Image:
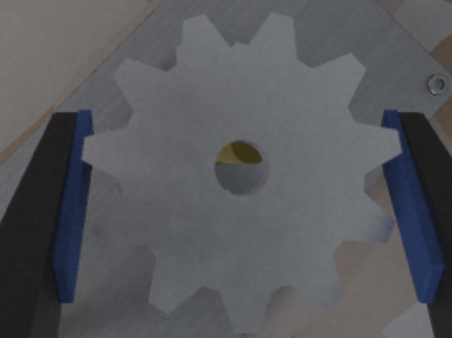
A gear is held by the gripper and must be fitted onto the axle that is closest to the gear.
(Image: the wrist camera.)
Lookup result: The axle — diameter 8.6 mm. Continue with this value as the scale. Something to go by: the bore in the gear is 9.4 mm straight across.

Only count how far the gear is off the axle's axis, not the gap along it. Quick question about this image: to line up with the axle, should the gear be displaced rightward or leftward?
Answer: It should be displaced rightward.
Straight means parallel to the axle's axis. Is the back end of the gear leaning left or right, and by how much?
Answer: Left, 7°
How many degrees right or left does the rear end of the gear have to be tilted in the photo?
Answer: 7° right.
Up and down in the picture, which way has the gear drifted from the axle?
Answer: Down
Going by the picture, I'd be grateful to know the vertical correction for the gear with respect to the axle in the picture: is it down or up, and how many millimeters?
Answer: Up, 4.7 mm
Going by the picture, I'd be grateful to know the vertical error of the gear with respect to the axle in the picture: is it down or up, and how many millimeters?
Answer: Down, 4.7 mm
